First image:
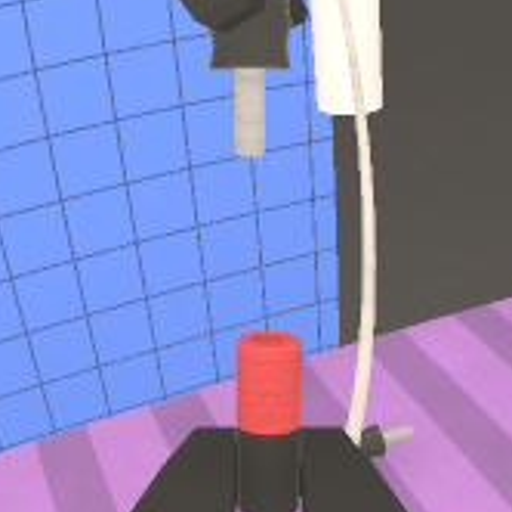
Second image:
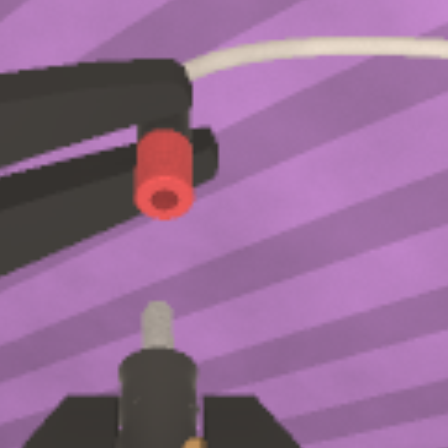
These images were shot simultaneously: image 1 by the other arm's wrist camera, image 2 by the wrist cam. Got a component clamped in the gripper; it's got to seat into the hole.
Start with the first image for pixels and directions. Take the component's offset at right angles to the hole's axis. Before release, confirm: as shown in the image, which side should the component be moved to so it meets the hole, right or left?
Right
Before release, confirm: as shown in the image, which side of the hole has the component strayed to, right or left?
Left
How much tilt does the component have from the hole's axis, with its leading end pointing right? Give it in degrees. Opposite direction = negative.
0
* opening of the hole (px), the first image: (268, 338)
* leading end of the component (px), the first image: (250, 156)
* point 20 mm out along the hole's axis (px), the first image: (268, 216)
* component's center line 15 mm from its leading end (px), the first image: (250, 59)
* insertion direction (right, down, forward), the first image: [0.00, 0.92, 0.40]
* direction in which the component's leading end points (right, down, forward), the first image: [0.00, 0.92, 0.40]
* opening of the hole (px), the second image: (164, 200)
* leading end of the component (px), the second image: (157, 307)
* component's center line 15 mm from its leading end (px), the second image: (158, 379)
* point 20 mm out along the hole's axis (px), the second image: (165, 276)
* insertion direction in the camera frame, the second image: [-0.01, -0.81, 0.59]
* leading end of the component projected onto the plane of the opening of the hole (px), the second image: (157, 189)
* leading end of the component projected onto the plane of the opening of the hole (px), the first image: (251, 339)
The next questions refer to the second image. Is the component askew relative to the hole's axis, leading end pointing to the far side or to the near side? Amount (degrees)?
0°
